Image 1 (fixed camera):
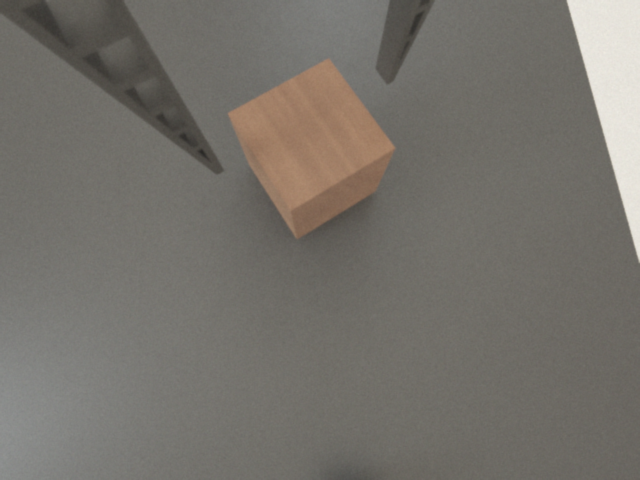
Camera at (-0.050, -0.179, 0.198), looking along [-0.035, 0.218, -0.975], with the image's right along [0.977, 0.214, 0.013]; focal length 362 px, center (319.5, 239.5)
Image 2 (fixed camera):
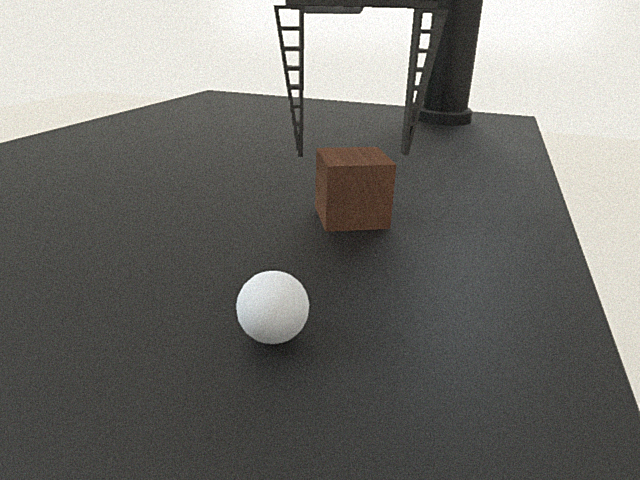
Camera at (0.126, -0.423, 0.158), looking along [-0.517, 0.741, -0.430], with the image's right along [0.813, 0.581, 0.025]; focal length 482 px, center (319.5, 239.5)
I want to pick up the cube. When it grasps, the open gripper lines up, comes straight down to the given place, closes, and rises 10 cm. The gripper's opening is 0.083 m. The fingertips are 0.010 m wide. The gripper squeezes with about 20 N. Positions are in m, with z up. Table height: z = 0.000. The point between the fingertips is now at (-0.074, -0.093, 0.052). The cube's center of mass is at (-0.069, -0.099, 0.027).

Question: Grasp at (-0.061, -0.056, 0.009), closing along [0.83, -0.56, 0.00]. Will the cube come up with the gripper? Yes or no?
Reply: No
